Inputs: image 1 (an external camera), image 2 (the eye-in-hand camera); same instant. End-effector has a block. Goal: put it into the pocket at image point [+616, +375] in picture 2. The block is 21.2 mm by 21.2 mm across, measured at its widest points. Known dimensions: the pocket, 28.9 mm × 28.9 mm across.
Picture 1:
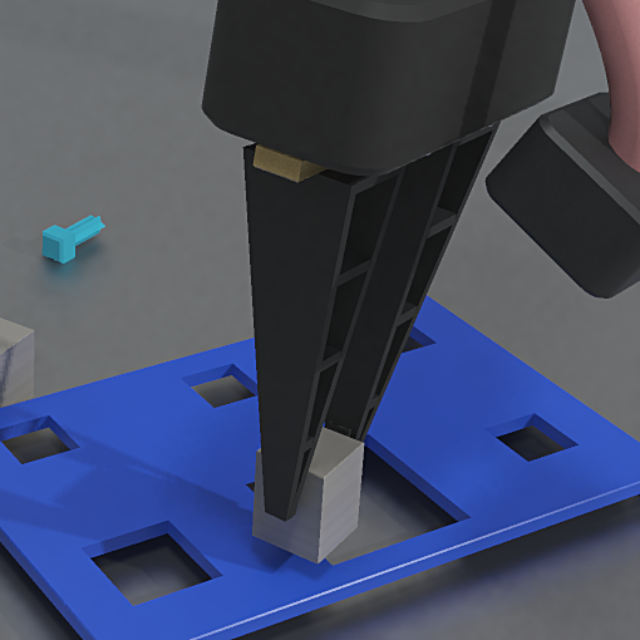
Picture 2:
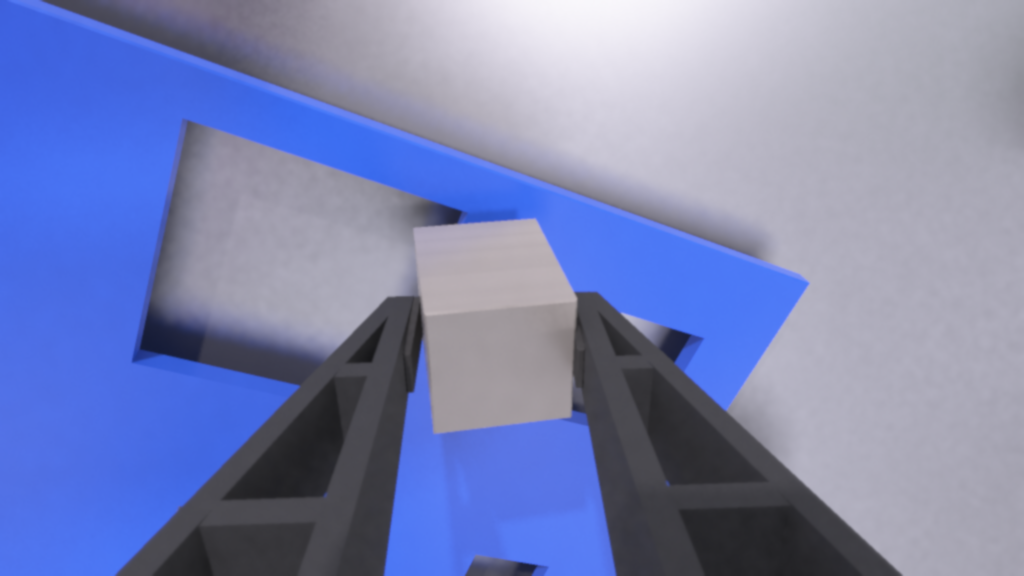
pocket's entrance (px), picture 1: (151, 561)
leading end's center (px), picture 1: (304, 531)
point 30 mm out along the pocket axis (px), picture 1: (155, 472)
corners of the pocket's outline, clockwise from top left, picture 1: (80, 548), (168, 520), (223, 575), (133, 606)
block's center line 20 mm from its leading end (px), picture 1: (308, 472)
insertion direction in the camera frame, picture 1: [-0.01, 0.88, 0.47]
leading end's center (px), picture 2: (476, 276)
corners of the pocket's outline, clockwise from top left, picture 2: (586, 302), (704, 338), (643, 439), (530, 412)
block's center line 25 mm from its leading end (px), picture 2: (498, 355)
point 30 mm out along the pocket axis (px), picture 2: (665, 473)
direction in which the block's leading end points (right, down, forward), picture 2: [-0.18, -0.49, 0.86]
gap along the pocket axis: 7 mm
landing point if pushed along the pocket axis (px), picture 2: (472, 259)
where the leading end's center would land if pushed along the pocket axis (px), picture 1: (302, 553)
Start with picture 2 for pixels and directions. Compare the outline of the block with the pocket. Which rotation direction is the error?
Counterclockwise
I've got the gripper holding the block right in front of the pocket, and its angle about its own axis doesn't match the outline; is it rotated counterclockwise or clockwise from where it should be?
It's rotated 23° counterclockwise from where it should be.
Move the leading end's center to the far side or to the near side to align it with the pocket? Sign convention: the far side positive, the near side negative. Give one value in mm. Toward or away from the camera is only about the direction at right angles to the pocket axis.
+39
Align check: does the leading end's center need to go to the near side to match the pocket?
no
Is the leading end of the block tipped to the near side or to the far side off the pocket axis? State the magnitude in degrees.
near side, 1°
